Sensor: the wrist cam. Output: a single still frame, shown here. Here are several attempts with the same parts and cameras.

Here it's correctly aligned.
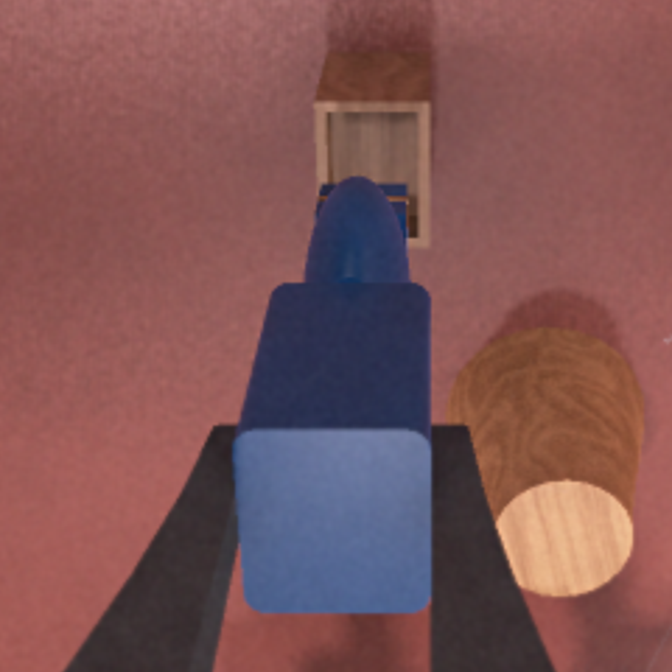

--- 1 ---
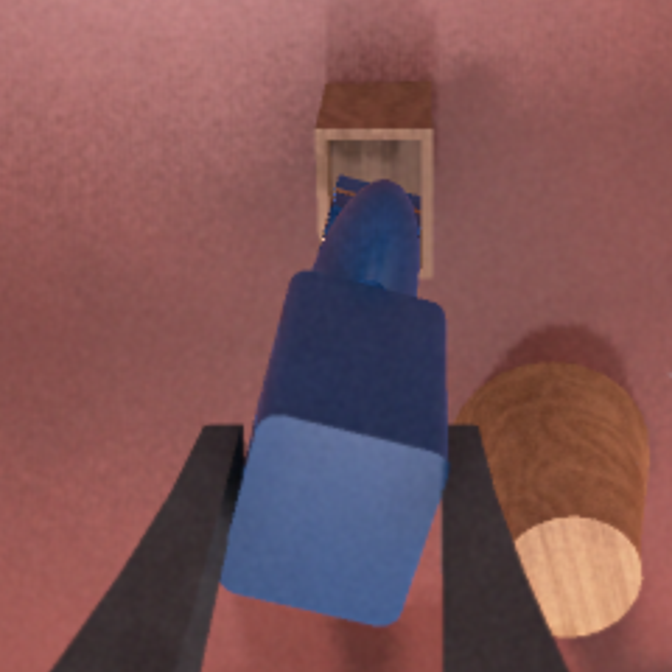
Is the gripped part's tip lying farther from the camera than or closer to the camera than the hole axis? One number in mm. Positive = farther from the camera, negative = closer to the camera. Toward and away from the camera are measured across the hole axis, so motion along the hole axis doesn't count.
-1.7
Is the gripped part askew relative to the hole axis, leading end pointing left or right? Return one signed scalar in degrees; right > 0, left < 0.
0
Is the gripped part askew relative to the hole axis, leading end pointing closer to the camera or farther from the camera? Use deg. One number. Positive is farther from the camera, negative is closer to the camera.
-2
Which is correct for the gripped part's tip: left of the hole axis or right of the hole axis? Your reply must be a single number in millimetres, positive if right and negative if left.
-1.2
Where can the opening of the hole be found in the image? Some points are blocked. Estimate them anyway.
(374,205)
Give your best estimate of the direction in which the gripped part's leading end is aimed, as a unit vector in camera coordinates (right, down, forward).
[0.00, -0.46, 0.89]
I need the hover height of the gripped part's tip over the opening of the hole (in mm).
21.6

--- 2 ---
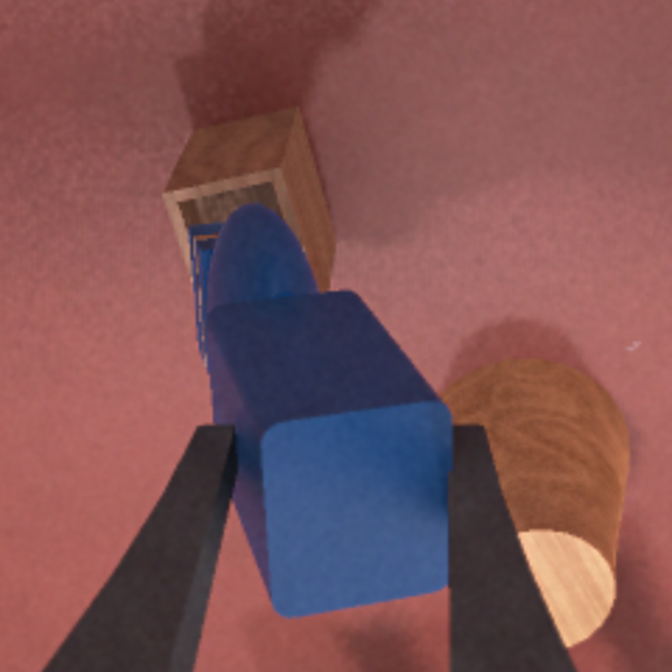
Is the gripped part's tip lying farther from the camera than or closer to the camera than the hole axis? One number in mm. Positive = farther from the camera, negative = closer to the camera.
-0.8
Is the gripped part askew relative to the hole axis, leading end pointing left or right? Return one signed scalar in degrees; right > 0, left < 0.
-15
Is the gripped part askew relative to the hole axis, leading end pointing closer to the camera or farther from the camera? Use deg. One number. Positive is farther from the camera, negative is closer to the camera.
+11
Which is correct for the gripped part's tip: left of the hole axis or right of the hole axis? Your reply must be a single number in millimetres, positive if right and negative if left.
-0.4
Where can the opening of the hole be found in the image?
(245,256)
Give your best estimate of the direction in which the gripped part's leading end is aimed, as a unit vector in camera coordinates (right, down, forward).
[-0.30, -0.36, 0.88]
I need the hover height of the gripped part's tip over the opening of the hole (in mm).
11.5

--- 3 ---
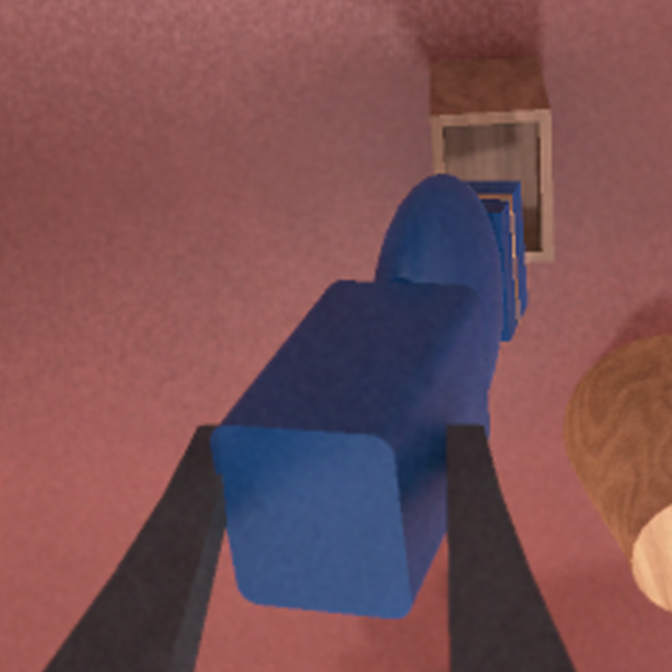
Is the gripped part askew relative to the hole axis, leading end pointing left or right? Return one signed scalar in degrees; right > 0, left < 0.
+16
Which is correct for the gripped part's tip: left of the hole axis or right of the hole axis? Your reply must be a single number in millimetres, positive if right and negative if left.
-2.1
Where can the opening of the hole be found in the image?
(493,190)
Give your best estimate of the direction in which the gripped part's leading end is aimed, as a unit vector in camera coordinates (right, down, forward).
[0.27, -0.46, 0.84]
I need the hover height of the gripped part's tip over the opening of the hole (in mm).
20.1
